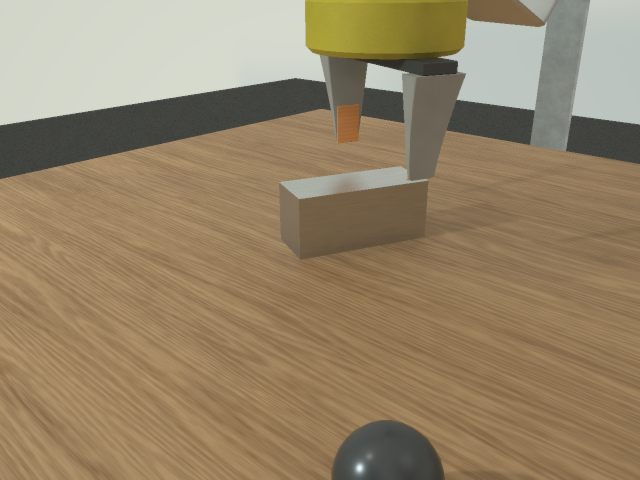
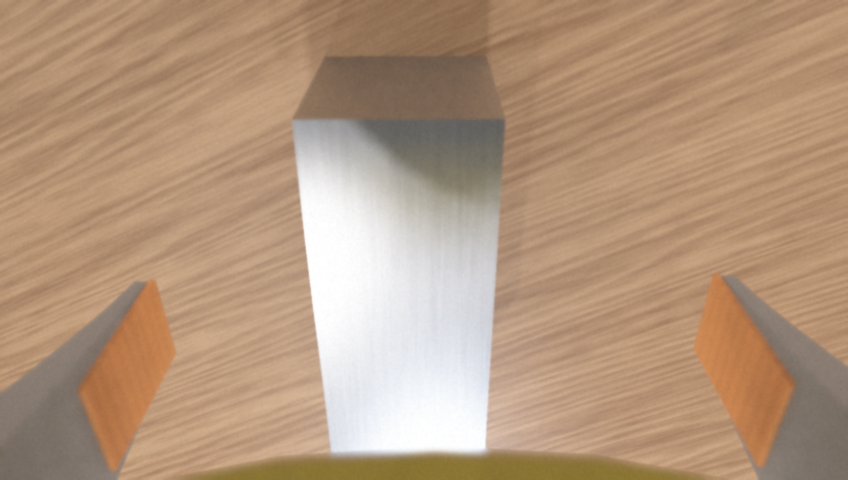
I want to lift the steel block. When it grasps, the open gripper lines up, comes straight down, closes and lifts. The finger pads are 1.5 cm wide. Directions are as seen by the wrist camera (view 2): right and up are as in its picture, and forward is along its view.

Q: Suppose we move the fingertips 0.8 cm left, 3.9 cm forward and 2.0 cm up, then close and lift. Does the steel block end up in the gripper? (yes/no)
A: yes

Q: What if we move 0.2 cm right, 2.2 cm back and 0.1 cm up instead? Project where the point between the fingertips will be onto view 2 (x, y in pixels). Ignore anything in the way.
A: [448, 327]

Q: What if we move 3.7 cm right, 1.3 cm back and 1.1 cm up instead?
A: [706, 242]

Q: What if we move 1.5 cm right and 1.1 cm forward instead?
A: [516, 306]

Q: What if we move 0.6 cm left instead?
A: [395, 314]

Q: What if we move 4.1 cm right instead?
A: [696, 314]

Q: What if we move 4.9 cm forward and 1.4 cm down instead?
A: [430, 351]

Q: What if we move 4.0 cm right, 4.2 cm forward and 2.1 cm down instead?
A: [609, 387]
